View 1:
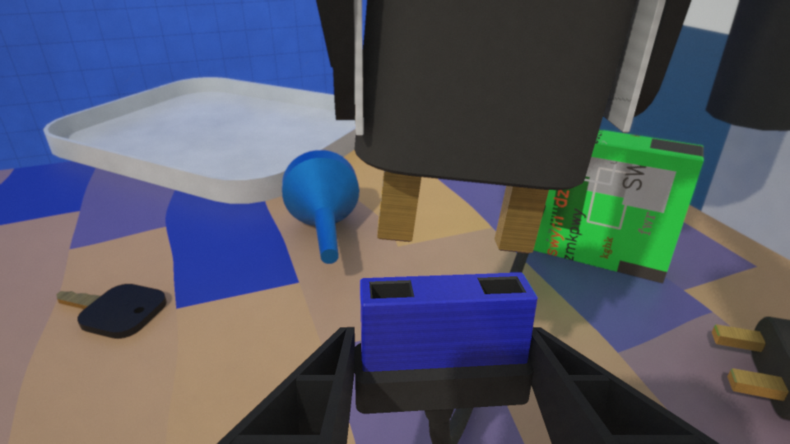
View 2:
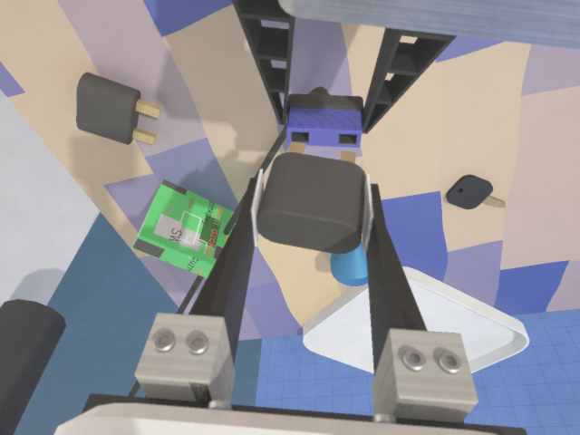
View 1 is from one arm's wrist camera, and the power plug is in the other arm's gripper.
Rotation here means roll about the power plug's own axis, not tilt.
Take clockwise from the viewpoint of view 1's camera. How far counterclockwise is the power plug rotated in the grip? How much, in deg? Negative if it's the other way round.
-4
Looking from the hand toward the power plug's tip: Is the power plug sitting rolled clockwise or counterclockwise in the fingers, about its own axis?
Clockwise
